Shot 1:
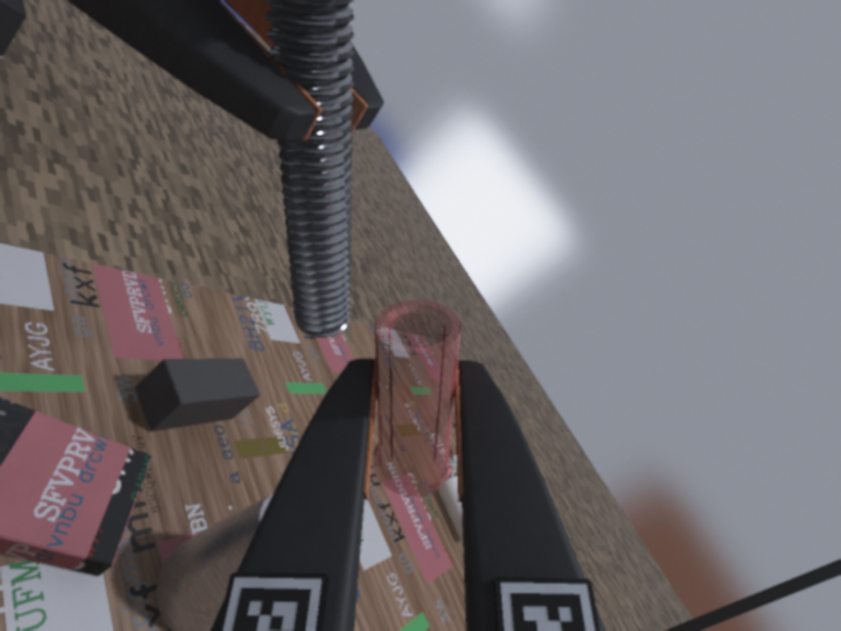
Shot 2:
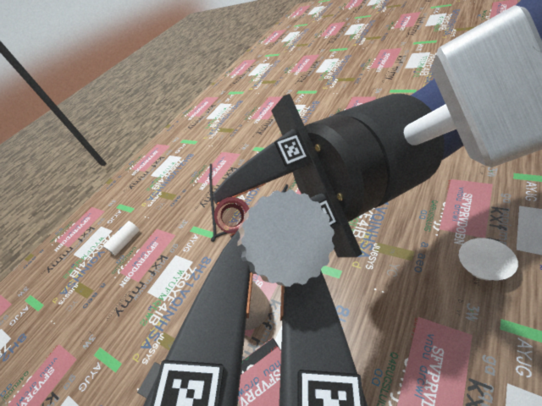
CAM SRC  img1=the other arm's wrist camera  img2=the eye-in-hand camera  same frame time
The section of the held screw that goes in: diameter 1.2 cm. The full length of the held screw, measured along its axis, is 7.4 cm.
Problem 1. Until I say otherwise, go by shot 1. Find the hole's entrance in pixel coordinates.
(417, 324)
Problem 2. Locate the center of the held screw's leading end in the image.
(322, 319)
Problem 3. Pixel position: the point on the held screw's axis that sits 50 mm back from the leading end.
(312, 78)
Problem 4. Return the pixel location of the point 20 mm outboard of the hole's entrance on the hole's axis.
(420, 243)
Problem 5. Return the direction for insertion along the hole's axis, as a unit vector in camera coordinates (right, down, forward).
[-0.03, 0.80, 0.59]
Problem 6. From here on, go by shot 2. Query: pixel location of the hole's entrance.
(232, 215)
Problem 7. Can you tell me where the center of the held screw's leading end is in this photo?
(250, 250)
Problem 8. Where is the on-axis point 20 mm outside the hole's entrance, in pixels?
(233, 213)
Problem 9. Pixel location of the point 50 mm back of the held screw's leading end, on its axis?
(271, 242)
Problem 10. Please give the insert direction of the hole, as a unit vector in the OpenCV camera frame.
[-0.14, 0.07, 0.99]
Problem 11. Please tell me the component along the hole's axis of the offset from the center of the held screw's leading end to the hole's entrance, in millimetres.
1.0 mm
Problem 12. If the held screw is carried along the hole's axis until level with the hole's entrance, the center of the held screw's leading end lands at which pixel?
(249, 250)
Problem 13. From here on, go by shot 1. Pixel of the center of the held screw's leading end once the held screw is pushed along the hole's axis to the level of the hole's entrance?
(323, 323)
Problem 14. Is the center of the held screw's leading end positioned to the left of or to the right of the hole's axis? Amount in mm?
Left, 20.8 mm
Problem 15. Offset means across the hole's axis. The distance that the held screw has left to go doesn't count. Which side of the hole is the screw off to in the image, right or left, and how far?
Left, 20.8 mm
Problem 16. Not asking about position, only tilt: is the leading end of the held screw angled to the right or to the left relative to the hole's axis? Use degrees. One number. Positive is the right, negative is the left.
-4
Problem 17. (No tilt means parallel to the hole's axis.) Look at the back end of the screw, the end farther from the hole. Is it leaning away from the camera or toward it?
Toward it
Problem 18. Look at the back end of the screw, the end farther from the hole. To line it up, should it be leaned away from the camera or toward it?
Away
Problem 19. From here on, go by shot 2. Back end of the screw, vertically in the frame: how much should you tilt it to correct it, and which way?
8°, down
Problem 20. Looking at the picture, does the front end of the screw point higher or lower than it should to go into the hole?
lower
